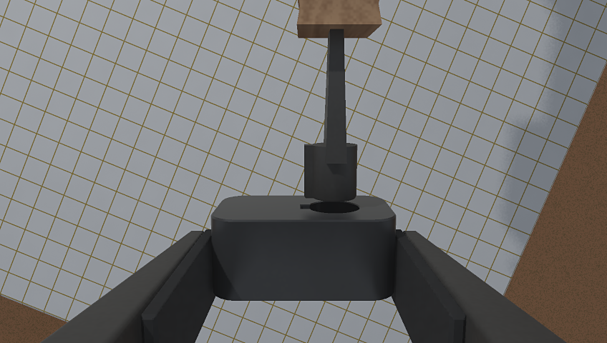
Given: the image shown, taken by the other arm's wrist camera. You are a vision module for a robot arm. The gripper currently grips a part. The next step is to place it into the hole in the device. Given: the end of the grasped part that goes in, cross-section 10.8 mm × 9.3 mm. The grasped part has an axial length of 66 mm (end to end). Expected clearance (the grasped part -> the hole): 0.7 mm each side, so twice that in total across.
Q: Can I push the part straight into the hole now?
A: Yes. It's lined up and straight, so push it straight in.
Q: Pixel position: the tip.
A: (333, 196)
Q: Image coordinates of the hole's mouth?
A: (333, 206)
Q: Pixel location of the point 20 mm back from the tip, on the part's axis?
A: (334, 99)
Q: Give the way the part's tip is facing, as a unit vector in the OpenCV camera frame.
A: [0.00, 0.99, 0.16]
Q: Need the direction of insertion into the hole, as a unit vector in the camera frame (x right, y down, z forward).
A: [0.00, 0.99, 0.16]
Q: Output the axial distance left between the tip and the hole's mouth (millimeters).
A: 2 mm
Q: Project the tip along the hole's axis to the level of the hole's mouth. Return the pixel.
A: (333, 206)
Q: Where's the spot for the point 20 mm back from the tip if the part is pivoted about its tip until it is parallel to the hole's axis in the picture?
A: (334, 99)
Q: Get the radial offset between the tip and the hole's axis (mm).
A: 0 mm
